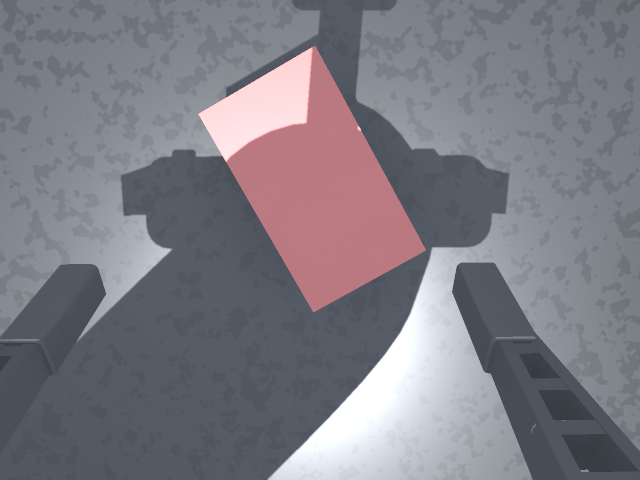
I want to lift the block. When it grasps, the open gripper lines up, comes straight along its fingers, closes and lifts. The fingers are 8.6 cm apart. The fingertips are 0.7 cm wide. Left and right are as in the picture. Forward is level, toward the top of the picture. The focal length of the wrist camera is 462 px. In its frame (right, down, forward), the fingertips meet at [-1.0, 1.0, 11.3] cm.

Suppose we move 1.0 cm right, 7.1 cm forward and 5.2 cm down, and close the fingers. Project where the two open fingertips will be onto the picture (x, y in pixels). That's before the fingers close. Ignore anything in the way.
[191, 42] and [444, 41]

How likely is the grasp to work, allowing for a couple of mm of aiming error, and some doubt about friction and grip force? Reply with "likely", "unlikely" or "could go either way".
unlikely

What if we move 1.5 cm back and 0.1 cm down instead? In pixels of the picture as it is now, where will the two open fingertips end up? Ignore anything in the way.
[108, 337] and [450, 336]

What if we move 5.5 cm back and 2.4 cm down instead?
[148, 439] and [425, 438]

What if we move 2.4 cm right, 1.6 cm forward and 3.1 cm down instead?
[225, 208] and [505, 207]

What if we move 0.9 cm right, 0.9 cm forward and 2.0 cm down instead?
[164, 233] and [464, 232]

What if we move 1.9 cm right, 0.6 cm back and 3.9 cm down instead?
[217, 273] and [476, 272]

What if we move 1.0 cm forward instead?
[100, 237] and [455, 236]
